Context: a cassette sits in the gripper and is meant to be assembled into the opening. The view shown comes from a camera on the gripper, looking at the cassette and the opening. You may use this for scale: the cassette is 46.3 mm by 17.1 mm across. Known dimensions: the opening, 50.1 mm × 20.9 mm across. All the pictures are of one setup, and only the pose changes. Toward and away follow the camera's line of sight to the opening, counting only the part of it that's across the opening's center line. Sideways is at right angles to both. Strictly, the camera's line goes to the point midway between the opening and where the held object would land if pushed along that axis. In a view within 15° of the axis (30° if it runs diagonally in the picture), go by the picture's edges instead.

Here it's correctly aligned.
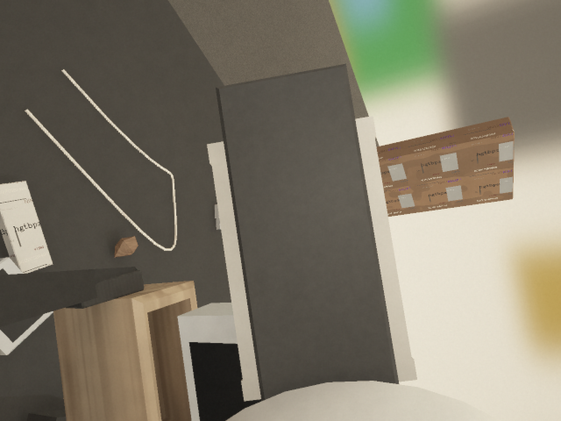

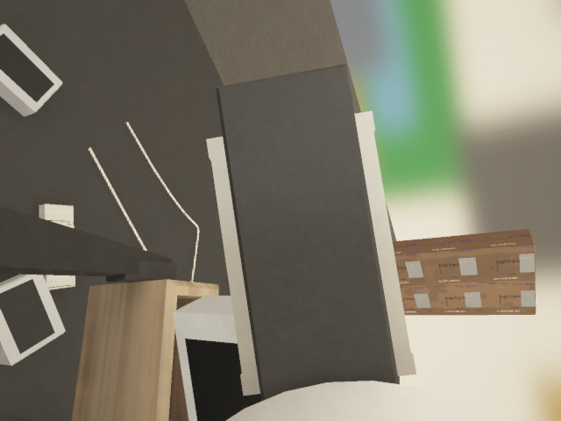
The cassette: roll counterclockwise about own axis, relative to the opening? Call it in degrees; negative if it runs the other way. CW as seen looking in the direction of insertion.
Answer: 21
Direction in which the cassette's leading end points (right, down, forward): [-0.89, 0.09, 0.46]

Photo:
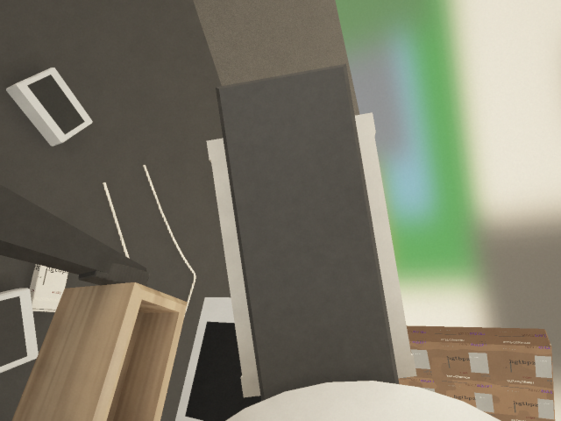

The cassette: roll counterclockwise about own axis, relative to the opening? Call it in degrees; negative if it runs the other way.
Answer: 0
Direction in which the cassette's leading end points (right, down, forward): [-0.85, 0.12, 0.51]

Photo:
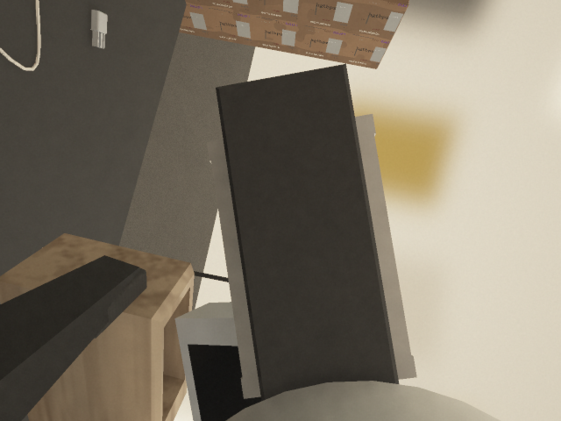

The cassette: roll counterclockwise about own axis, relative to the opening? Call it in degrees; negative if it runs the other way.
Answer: -20
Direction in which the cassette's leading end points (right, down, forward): [-0.86, 0.16, 0.49]
